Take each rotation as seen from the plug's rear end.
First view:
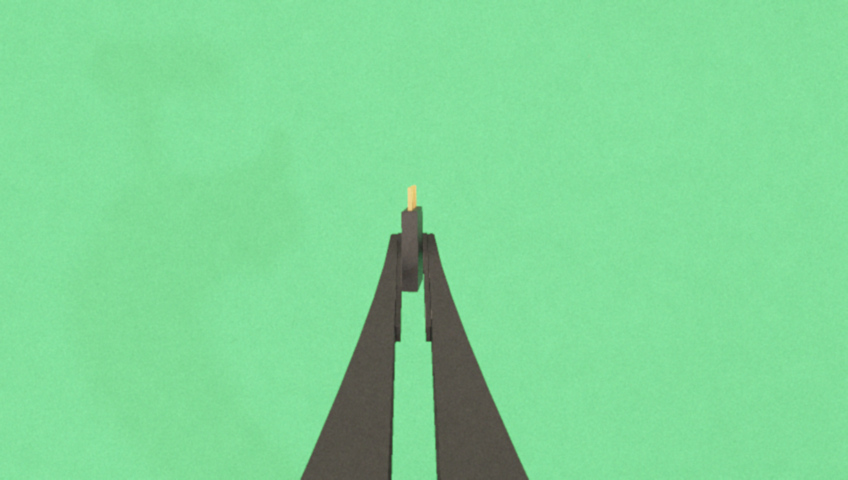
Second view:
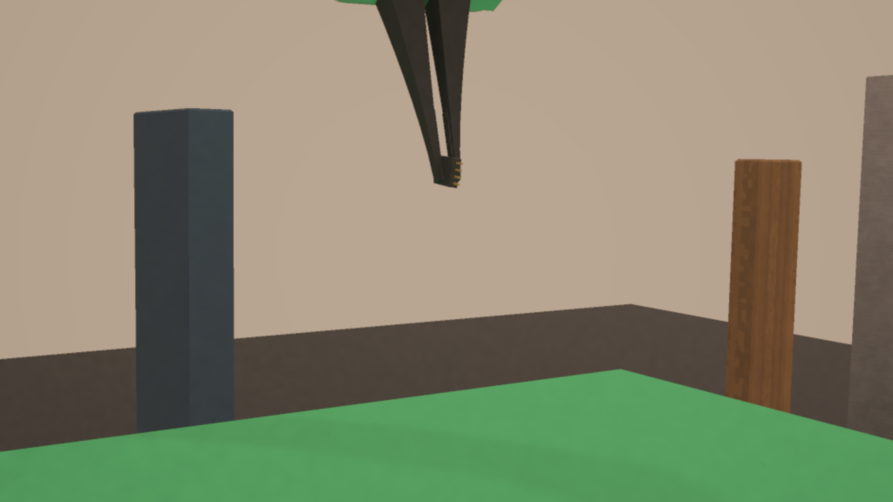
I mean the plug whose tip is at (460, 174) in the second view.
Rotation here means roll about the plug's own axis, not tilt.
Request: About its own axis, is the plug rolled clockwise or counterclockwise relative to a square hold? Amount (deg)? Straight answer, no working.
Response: counterclockwise, 6.6 degrees
